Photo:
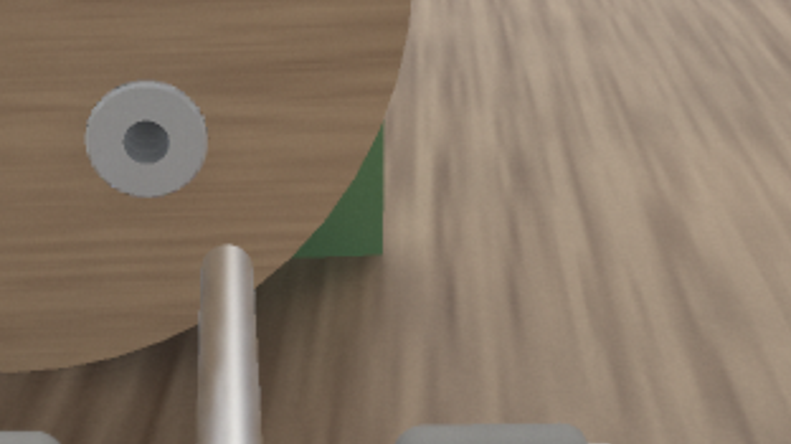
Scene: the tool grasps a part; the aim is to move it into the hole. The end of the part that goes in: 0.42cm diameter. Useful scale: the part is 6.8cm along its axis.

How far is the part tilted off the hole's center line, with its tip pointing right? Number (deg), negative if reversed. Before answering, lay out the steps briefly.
Tip at [226, 268]
20 mm back along its center line: [228, 393]
If it were straight, that would be at [228, 393]
The difference has a component of 0.0 px left
At about 14.83 px/mm, that's 0.0 / 14.83 = 0.0 mm
Its rear end leans asin(0.0 / 20) = 0° that way
Answer: 0

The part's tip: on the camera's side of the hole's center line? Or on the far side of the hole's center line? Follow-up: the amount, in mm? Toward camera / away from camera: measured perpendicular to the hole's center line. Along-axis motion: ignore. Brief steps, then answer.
Tip at [226, 268], hole at [146, 142]
Gap along the axis ≈ 43.0 mm
Pushed straight in, it lands at [224, 102]
Its miss has a component of 45.9 px towards the camera
Scale that way ≈ 8.7 px/mm
Offset = 45.9 / 8.7 = 5.3 mm
Answer: camera's side, 5.3 mm
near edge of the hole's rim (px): [147, 120]
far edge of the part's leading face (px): [224, 292]
